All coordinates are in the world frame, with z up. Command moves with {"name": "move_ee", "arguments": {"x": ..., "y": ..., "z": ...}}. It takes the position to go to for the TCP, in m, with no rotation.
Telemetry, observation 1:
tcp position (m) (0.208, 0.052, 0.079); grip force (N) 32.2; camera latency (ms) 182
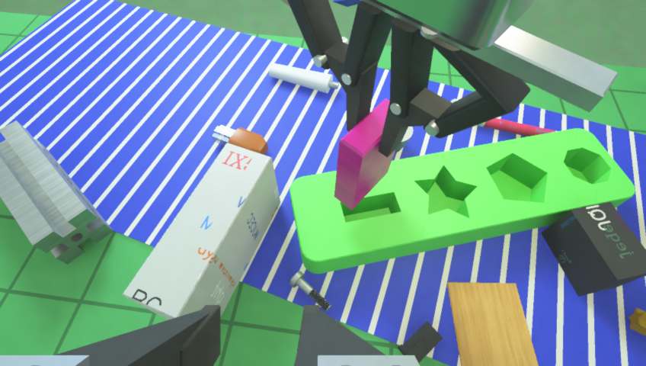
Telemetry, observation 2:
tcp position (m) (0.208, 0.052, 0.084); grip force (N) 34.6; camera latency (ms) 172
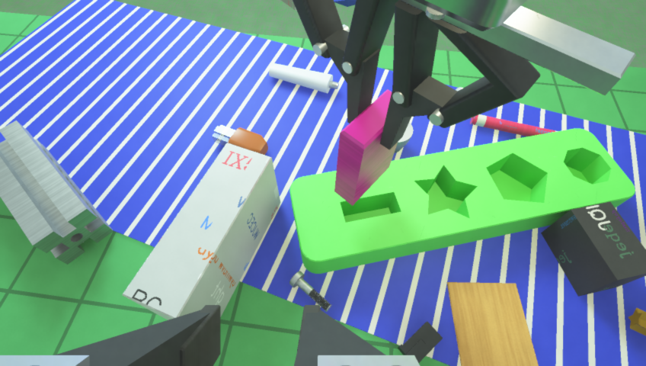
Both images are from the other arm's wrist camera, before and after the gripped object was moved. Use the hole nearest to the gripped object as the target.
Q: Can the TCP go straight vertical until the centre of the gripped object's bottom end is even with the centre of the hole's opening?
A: {"name": "move_ee", "arguments": {"x": 0.208, "y": 0.052, "z": 0.066}}
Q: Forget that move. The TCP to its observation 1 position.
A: {"name": "move_ee", "arguments": {"x": 0.208, "y": 0.052, "z": 0.079}}
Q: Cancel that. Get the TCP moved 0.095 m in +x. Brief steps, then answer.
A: Now at (0.208, 0.052, 0.084)
Move by (0.095, 0.000, 0.000)
x: 0.208 + 0.095 = 0.303
y: 0.052 + 0.000 = 0.052
z: 0.084 + 0.000 = 0.084
=> {"name": "move_ee", "arguments": {"x": 0.303, "y": 0.052, "z": 0.084}}
